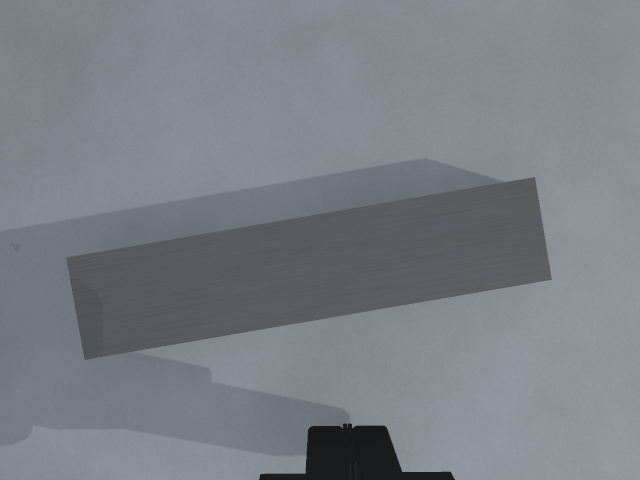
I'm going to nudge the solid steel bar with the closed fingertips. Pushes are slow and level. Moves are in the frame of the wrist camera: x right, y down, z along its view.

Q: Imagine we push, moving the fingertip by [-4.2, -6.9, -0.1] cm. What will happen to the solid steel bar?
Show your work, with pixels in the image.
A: The push goes from [347, 447] to [217, 233].
In the image, it goes mostly up.
The center of mass is at [309, 266].
The push's line passes left of the center of mass.
Pushing up, left of the center of mass, turns it clockwise.
Answer: It slides, and turns clockwise by about 30° (seen from above).

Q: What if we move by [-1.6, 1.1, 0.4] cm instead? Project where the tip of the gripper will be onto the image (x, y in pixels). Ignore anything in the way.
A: [300, 475]
